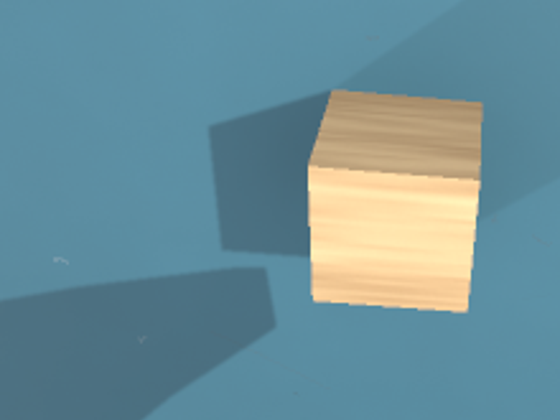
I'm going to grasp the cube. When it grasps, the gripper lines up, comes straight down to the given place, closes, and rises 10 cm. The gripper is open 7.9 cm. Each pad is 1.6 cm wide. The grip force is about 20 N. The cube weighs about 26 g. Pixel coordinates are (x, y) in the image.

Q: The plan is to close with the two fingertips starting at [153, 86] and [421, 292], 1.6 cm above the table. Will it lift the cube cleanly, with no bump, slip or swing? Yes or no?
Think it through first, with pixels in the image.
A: Way in: clear.
The fingers overlap it by 2.0 cm from their tips.
They meet a corner or a slope.
That's too steep for friction to hold.
Answer: No
